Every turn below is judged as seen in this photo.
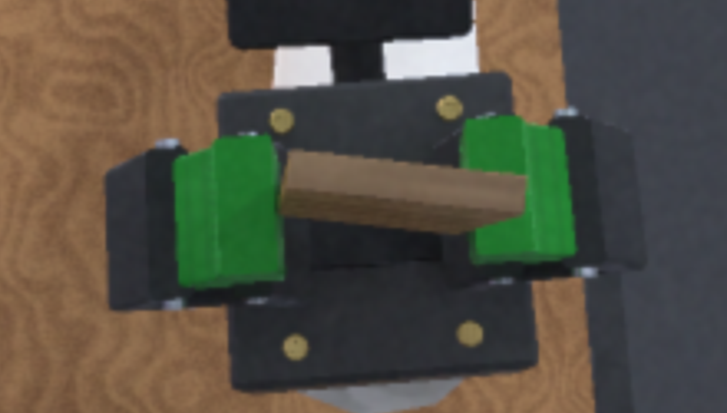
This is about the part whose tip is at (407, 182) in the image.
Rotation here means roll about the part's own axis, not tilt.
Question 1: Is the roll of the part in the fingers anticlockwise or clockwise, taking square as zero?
clockwise
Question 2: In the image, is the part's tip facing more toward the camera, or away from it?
toward
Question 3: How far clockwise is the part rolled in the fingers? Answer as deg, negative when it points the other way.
10
